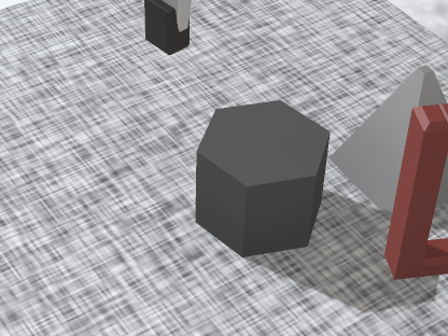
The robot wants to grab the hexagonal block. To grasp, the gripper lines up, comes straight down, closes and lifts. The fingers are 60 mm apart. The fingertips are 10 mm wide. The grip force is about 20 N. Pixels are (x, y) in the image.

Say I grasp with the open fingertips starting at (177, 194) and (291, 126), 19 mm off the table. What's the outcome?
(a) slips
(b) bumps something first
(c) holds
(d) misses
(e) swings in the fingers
c
